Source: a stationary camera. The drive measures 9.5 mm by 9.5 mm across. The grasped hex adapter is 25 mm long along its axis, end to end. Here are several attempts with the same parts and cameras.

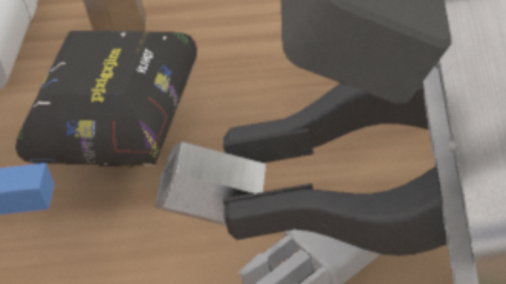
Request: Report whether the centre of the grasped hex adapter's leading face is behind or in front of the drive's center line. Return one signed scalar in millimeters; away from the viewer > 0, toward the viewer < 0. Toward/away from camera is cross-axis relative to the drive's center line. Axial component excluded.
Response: -1.4
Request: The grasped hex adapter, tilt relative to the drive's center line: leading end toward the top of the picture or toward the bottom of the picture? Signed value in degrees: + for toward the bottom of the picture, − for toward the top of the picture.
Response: -21
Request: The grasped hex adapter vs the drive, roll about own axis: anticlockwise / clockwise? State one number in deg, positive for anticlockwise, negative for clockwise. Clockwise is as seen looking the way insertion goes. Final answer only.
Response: +6
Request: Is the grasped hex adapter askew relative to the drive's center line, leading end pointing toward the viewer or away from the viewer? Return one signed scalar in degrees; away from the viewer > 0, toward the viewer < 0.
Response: -25
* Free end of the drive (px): x=46, y=186
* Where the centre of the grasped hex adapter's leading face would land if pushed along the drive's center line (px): x=45, y=188

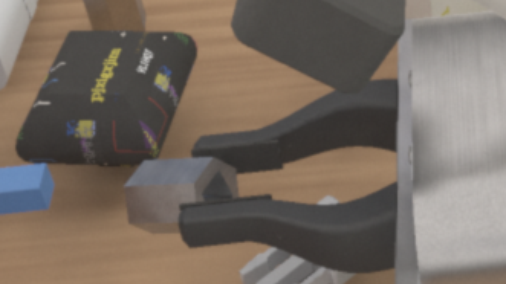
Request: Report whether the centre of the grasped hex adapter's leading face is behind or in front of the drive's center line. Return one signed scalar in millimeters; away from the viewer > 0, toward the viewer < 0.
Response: +6.1
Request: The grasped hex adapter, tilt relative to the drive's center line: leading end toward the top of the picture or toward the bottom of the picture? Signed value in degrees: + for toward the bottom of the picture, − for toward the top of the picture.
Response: -3
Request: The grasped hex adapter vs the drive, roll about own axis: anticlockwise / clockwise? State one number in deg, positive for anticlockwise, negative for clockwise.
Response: -8
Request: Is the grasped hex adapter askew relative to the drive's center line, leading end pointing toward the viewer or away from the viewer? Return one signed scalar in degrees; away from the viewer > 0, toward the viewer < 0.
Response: +28
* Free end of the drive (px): x=46, y=186
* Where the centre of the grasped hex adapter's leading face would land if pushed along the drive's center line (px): x=54, y=207

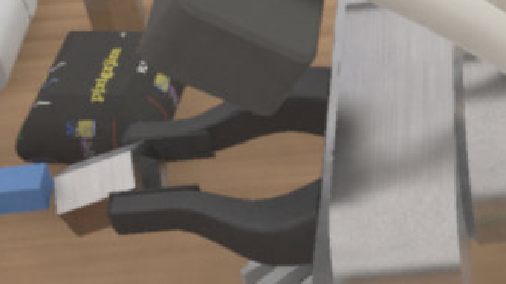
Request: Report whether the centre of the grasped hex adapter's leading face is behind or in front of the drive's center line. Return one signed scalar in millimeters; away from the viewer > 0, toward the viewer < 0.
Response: +5.6
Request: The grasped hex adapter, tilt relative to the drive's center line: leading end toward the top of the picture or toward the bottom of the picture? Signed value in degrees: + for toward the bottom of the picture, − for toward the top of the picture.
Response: +12
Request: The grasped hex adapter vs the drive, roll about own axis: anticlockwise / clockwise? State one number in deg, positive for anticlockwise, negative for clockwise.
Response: +29
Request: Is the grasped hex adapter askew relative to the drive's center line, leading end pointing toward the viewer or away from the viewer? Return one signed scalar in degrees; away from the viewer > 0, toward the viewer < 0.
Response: +16
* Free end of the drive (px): x=46, y=186
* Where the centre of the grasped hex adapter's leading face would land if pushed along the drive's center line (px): x=54, y=203

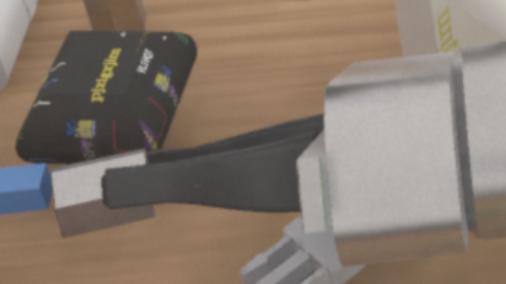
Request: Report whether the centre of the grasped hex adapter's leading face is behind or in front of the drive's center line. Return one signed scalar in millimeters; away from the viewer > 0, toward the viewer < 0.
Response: -3.5
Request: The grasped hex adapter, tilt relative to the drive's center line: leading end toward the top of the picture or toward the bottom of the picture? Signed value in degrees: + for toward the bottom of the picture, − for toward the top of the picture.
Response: +7
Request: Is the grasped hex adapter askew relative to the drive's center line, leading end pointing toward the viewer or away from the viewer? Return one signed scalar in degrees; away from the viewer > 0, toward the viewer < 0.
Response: -11
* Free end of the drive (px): x=46, y=186
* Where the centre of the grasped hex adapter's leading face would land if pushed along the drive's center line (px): x=43, y=204

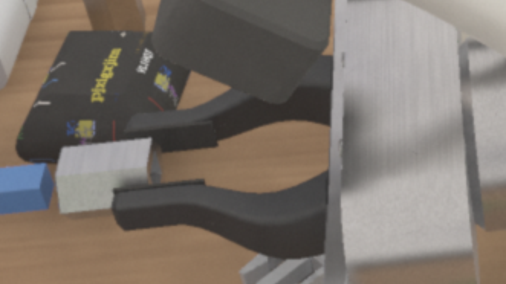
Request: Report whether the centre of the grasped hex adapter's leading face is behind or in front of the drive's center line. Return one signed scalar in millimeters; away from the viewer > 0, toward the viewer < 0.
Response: 0.0
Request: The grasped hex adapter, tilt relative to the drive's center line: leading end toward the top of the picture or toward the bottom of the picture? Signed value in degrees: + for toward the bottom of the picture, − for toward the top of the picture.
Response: 0
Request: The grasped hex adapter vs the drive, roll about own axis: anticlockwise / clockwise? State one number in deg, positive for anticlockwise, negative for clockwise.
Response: 0
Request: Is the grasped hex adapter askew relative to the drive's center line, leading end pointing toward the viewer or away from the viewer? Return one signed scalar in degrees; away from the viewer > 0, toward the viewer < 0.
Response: 0
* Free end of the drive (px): x=46, y=186
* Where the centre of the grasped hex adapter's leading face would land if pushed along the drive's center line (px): x=46, y=186

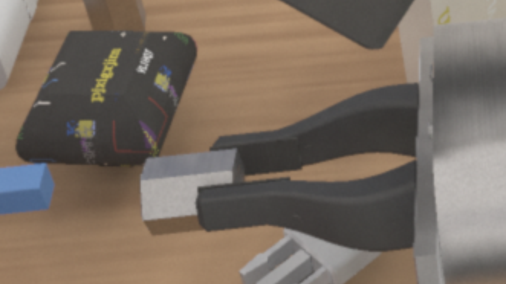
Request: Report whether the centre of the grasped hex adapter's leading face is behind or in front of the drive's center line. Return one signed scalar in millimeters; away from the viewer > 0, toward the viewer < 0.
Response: -7.5
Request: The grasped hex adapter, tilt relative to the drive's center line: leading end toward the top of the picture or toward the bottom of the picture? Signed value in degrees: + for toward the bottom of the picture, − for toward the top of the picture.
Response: 0
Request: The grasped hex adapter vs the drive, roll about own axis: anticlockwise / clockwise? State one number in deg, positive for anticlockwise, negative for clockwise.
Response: -14
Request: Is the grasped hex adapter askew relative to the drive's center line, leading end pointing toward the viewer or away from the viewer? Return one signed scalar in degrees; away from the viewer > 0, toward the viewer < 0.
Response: 0
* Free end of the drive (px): x=46, y=186
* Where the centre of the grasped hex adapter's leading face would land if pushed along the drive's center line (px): x=38, y=209

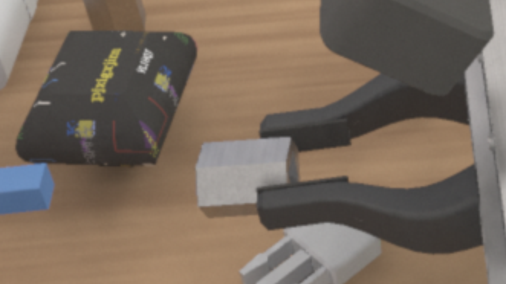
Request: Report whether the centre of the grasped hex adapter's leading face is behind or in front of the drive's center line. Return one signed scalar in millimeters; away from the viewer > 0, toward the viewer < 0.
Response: -3.9
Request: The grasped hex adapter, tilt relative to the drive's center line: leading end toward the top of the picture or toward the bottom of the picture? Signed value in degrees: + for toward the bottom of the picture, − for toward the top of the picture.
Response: -2
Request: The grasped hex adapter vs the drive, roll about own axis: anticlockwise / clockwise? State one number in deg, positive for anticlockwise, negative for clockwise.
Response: -8
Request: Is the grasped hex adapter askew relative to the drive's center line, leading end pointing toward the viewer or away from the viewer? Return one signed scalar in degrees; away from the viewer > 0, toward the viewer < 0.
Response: +3
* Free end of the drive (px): x=46, y=186
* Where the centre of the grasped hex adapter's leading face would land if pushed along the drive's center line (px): x=42, y=198

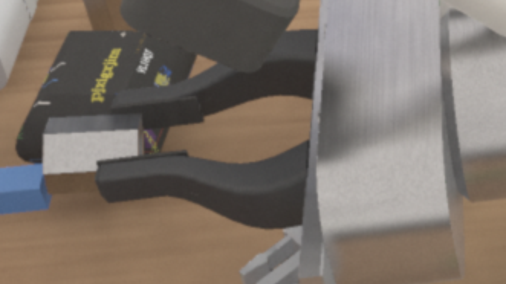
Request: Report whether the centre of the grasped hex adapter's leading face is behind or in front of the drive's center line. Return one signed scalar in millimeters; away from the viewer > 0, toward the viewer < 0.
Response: -3.9
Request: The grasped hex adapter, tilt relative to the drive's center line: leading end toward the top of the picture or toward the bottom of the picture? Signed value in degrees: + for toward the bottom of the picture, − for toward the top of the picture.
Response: -3
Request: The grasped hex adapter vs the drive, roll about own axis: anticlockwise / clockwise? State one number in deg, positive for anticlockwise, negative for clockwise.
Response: -20
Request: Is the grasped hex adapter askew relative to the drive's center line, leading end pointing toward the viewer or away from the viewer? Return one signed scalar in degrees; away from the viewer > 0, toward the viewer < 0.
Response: -9
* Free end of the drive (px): x=46, y=186
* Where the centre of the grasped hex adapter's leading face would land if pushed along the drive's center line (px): x=41, y=156
